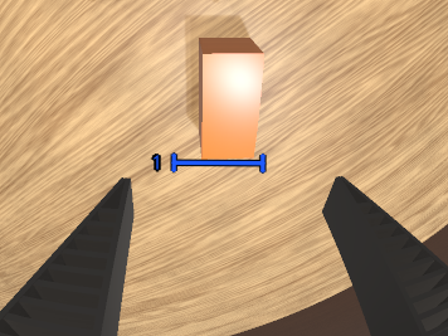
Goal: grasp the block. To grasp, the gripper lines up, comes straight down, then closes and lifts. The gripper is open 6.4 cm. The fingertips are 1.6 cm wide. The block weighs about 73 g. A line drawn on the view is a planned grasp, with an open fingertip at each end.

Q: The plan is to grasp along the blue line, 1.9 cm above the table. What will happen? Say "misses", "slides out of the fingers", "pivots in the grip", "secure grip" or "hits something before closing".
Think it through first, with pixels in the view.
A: Open fingertips: (173, 162) and (262, 163)
Way in: clear.
Between the pads: nothing. They close 0.8 cm to the side of it.
Answer: misses
